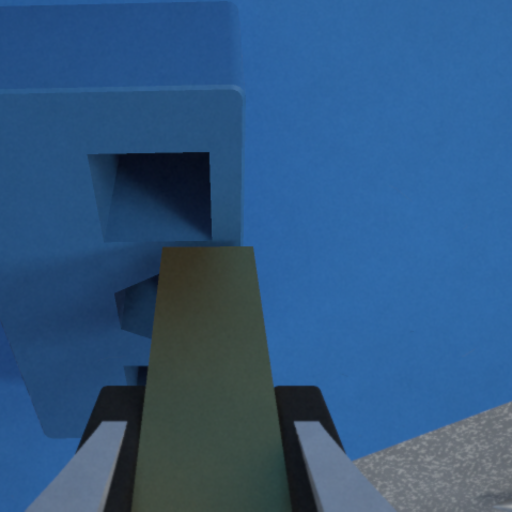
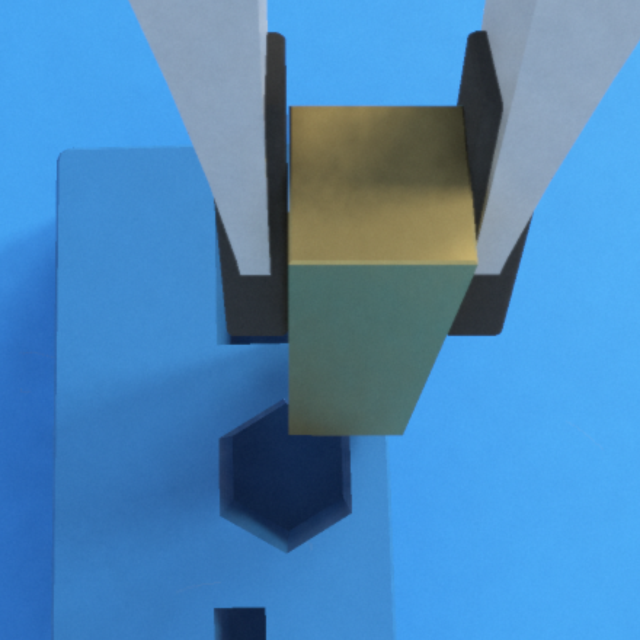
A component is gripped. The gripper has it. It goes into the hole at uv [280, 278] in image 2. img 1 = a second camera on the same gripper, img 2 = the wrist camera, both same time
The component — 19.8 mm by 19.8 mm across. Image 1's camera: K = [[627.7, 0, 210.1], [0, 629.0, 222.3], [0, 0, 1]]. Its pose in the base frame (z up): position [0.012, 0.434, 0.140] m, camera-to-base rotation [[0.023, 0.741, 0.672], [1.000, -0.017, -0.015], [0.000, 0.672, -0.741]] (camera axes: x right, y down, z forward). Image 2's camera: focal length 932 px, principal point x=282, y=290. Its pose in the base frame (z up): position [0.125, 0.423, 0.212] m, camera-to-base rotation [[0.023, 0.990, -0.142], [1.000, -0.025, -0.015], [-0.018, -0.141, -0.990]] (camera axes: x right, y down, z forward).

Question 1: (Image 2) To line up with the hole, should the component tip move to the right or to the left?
left
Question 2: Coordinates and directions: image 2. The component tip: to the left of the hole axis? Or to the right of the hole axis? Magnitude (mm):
right, 11.6 mm
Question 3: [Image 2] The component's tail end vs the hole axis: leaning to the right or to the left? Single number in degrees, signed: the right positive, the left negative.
1
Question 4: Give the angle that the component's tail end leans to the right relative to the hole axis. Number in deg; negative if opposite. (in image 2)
1
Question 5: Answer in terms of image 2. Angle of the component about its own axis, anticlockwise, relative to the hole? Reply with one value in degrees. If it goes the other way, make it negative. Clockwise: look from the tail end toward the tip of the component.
-1
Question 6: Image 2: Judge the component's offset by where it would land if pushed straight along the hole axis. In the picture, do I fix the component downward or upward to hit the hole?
Fix it upward in the picture.
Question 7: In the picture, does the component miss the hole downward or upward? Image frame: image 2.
It misses downward in the picture.
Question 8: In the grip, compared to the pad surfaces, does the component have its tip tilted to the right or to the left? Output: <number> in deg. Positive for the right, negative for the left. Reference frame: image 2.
-1
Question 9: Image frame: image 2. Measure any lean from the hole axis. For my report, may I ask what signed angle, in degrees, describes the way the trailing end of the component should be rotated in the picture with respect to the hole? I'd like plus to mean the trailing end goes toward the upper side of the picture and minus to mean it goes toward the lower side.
-15°
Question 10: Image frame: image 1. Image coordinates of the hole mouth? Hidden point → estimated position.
x=153, y=200
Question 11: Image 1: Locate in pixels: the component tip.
x=208, y=284
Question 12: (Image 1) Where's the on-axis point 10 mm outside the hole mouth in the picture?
x=149, y=232
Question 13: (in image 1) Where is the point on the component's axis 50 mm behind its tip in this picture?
x=210, y=459
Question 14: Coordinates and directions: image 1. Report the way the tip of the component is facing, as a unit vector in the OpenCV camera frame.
[-0.01, -0.45, 0.89]
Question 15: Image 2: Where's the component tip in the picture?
x=344, y=381
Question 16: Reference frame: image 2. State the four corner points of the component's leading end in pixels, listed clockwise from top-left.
x=289, y=329, x=397, y=329, x=402, y=435, x=289, y=435
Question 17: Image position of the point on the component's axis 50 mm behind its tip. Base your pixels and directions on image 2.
x=365, y=263
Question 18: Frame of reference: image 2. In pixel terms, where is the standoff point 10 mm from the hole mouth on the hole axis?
x=279, y=270
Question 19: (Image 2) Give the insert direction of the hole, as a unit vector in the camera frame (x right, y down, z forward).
[0.02, 0.14, 0.99]
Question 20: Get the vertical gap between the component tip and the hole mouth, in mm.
6.3 mm
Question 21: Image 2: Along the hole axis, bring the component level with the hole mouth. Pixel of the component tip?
x=342, y=382
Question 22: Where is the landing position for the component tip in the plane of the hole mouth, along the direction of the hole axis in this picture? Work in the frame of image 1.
x=208, y=264
